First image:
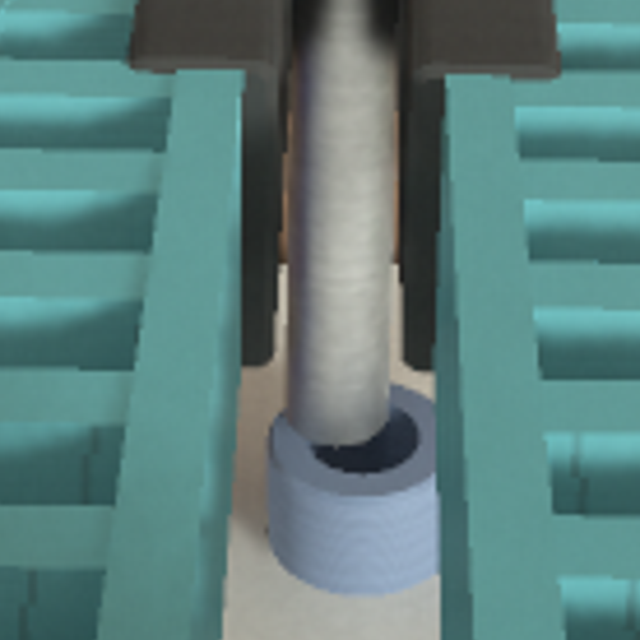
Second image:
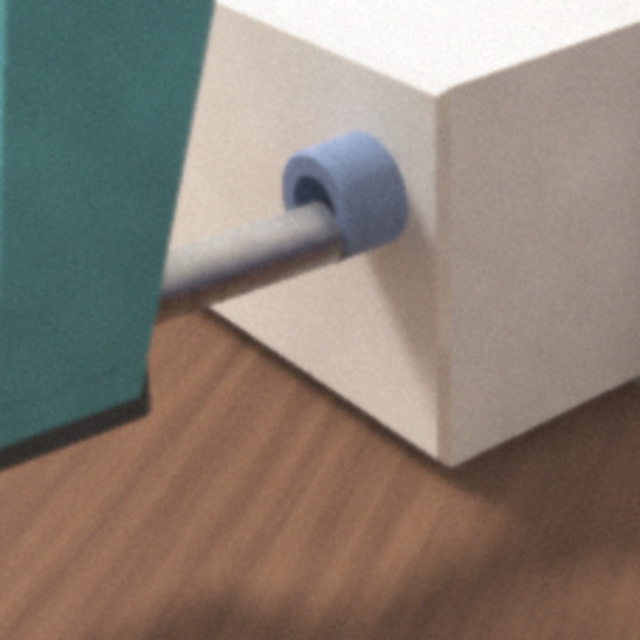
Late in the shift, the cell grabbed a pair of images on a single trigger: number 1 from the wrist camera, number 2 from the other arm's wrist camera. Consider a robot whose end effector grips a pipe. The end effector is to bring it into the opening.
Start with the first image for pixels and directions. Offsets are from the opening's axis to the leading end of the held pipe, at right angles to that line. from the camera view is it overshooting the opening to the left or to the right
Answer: to the left
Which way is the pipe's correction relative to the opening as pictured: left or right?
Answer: Right
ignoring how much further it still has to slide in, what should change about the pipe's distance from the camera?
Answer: make it closer
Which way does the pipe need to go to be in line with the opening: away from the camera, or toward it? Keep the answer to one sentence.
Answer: It needs to go toward the camera.
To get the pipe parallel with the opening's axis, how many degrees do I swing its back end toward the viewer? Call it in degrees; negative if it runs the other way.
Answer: -2
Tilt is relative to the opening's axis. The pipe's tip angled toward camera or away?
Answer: away
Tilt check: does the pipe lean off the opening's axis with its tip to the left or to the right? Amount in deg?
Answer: 1° left
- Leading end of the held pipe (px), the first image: [336, 411]
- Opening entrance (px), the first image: [363, 436]
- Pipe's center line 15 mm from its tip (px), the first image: [340, 220]
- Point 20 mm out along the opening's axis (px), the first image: [363, 170]
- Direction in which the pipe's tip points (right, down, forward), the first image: [-0.02, 0.92, 0.40]
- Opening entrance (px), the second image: [314, 208]
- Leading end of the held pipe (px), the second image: [323, 233]
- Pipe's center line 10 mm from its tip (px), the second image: [243, 260]
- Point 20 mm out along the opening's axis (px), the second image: [152, 269]
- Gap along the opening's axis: 0 mm
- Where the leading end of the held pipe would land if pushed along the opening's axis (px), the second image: [325, 232]
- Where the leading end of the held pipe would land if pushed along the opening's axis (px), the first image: [336, 414]
